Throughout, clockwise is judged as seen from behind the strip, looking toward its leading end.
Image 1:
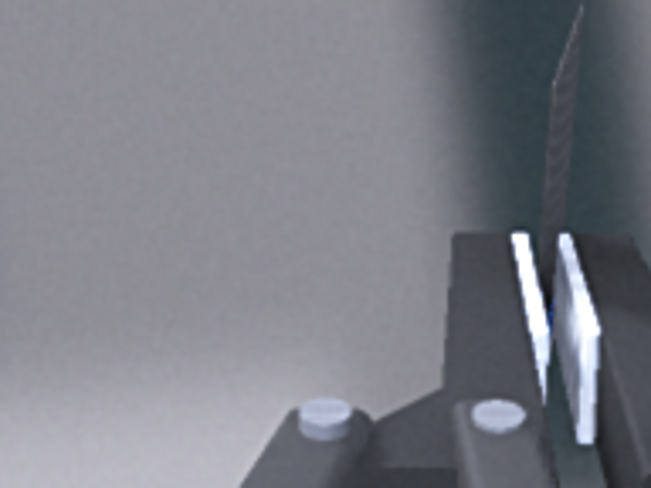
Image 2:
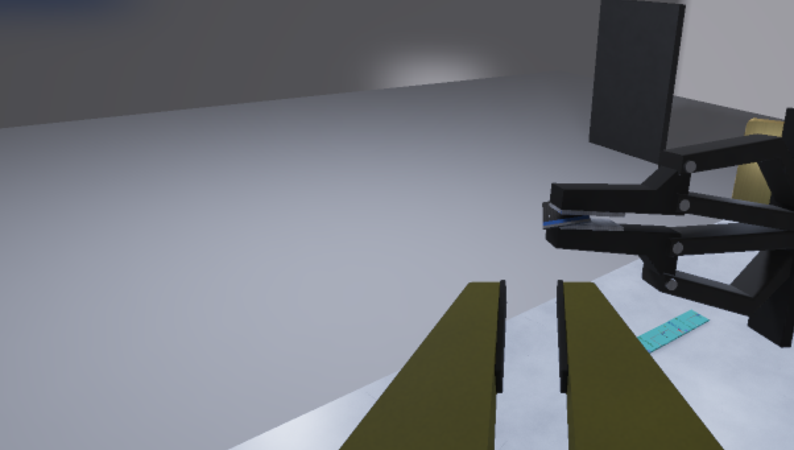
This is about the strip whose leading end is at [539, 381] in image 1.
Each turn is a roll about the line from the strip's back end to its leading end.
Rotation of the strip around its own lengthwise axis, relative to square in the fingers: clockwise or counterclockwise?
Clockwise
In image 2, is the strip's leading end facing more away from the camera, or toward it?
Toward
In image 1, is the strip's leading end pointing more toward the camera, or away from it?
Away
